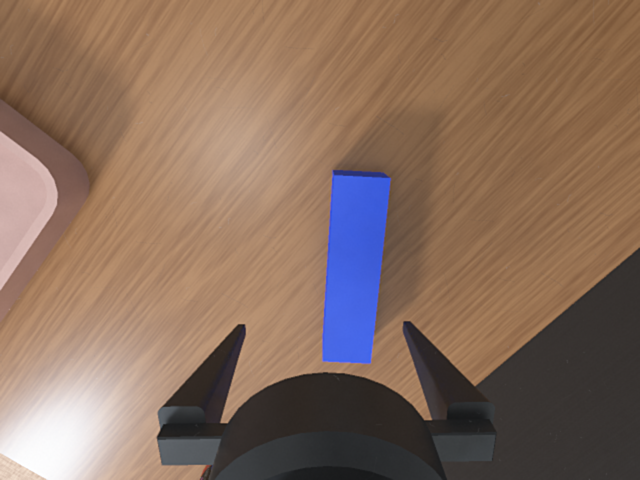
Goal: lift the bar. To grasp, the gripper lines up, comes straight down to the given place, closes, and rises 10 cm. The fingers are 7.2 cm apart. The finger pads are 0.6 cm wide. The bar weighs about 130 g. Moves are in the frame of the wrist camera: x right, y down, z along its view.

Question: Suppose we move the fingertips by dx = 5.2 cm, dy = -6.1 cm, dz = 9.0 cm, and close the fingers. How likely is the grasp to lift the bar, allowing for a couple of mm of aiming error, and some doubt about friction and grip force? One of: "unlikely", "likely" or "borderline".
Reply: unlikely

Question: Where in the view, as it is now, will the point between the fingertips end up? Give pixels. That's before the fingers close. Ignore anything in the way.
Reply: (397, 210)

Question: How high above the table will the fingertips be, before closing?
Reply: 1.6 cm

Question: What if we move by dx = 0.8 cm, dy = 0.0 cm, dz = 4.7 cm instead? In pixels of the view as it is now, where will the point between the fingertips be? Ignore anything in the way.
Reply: (336, 309)

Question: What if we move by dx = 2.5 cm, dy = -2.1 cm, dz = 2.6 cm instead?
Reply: (370, 276)
